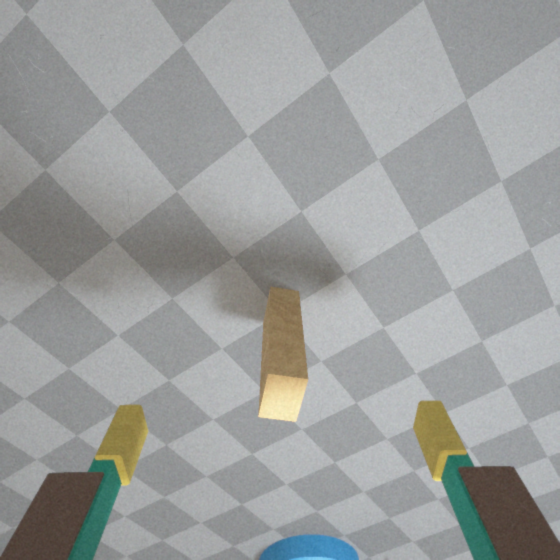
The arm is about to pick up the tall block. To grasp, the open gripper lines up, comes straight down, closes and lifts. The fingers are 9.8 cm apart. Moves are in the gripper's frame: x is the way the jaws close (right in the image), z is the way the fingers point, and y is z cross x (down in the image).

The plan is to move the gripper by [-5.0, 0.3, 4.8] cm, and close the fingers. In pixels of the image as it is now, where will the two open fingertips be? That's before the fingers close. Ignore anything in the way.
[73, 345] and [278, 342]

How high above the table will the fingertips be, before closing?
3.5 cm

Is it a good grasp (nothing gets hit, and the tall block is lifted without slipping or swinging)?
No.
